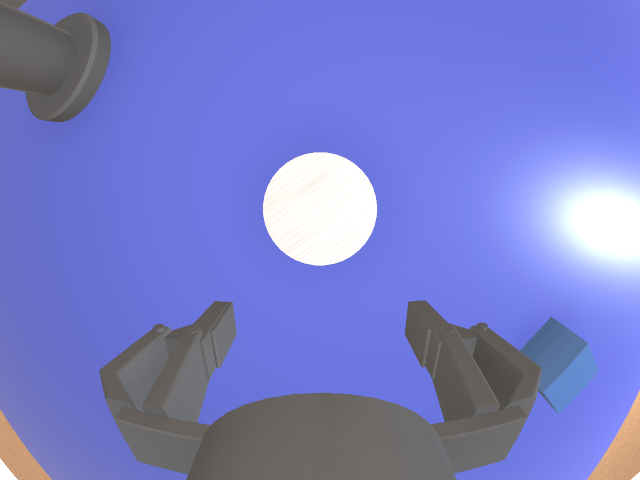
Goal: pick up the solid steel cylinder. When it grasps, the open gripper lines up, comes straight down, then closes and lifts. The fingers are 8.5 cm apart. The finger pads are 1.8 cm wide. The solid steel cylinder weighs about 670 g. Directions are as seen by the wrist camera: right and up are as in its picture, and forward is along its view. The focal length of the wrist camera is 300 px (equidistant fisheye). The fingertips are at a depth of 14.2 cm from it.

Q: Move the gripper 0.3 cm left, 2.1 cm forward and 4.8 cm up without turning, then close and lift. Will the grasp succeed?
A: Yes.

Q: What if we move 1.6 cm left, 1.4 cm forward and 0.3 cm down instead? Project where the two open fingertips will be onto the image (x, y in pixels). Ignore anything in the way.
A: (213, 316) and (369, 318)

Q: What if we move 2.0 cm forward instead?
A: (244, 309) and (396, 309)

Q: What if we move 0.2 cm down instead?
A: (235, 322) and (406, 322)

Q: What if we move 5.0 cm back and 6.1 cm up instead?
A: (191, 172) and (449, 171)

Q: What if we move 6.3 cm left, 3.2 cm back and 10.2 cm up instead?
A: (102, 109) and (269, 82)

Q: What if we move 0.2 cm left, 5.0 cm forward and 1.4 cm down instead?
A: (253, 319) and (381, 319)

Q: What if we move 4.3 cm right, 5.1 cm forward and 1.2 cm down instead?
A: (320, 318) and (443, 313)

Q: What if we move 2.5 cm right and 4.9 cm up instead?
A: (284, 218) and (454, 219)
